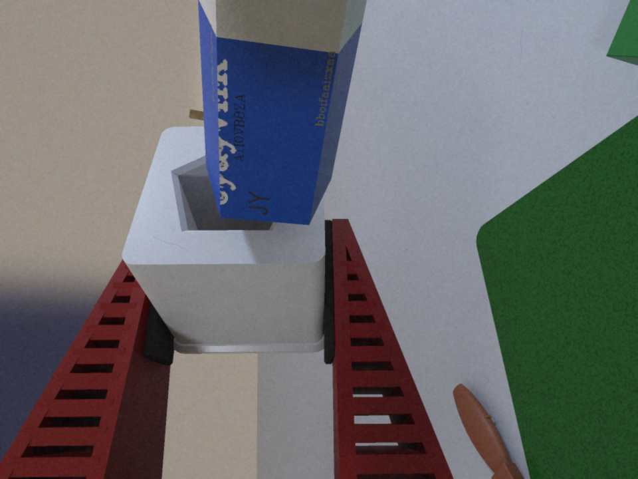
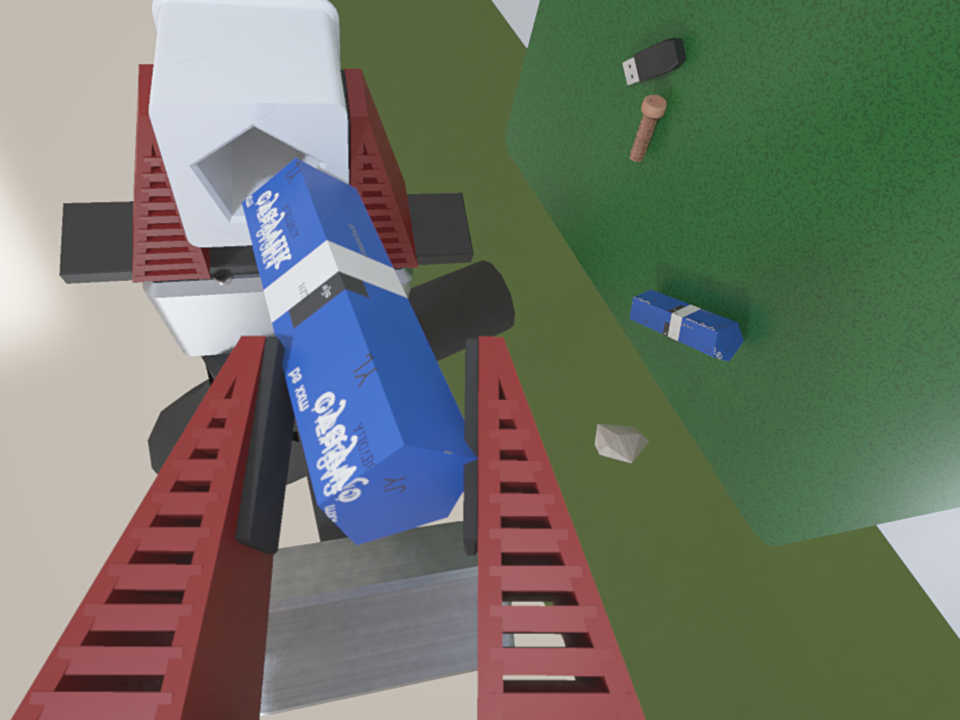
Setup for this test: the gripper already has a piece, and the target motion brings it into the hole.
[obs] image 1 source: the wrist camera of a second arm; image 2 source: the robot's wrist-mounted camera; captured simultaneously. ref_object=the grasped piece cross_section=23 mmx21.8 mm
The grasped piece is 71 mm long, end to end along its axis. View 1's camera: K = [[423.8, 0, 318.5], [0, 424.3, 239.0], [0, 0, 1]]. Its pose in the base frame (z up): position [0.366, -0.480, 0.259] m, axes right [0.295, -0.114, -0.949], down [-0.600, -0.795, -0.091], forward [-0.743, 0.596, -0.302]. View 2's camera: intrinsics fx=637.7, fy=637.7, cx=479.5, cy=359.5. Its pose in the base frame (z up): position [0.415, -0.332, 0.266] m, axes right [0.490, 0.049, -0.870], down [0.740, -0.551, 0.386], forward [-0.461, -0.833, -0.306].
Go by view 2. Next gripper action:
Swing the piece's tail end 8° to the left and 10° further from the camera, pivoting on its leading end. Shift the piece 8 mm to the left and 4 mm nearer to the camera. Then guide it straight in.
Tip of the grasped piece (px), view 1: [268, 185]
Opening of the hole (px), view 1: [234, 185]
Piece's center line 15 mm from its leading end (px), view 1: [274, 106]
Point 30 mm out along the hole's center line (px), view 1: [198, 30]
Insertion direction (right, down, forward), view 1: [0.00, 0.60, 0.80]
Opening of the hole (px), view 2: [262, 181]
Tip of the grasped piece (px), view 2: [302, 211]
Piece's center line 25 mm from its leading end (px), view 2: [329, 286]
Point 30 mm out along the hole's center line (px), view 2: [266, 294]
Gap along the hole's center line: 4 mm
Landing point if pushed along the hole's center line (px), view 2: [301, 196]
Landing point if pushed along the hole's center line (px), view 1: [271, 201]

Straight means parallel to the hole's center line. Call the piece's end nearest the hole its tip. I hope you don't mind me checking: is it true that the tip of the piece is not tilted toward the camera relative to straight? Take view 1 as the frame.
No

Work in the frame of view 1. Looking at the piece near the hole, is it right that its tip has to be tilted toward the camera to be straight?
No

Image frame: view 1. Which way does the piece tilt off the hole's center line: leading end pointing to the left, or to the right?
Left

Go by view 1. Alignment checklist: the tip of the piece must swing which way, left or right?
right
